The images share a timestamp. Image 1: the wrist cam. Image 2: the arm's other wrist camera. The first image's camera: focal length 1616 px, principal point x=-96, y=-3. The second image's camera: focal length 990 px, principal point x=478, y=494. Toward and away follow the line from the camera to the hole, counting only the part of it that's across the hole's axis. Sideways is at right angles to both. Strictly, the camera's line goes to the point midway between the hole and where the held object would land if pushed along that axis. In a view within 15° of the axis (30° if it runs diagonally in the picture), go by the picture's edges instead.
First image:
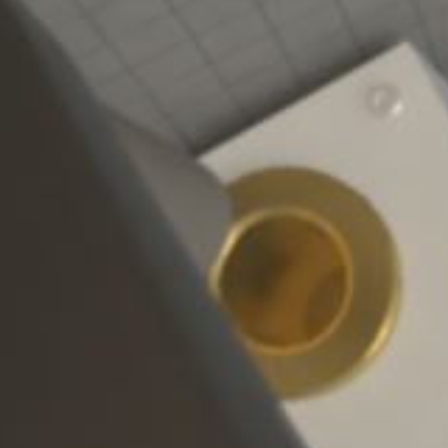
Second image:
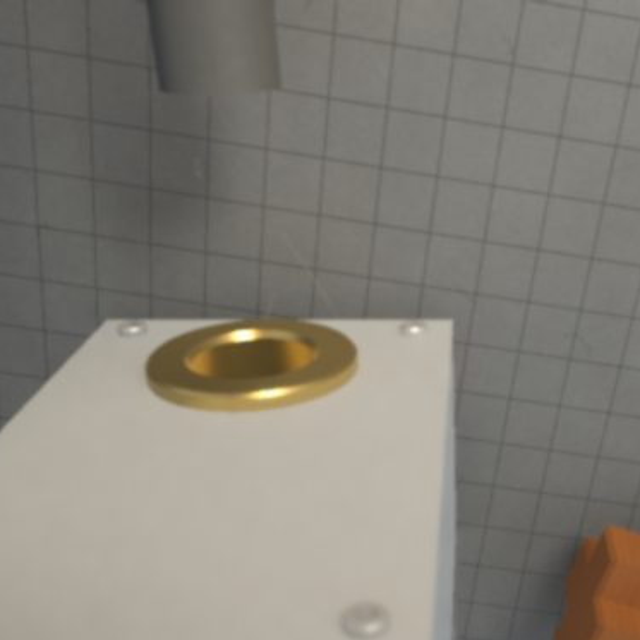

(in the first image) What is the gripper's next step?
It's lined up and straight, so guide it straight in.
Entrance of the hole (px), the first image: x=279, y=279
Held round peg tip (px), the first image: x=168, y=221
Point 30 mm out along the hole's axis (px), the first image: x=177, y=226
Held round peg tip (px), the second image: x=221, y=86
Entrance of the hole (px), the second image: x=252, y=353
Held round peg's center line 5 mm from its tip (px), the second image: x=215, y=39
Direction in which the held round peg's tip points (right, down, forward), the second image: [0.00, 0.87, 0.49]
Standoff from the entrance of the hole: 32.5 mm
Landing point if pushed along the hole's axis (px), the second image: x=252, y=353
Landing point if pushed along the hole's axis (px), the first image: x=279, y=279
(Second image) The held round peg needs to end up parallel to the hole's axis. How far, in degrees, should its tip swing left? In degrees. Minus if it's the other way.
0.2
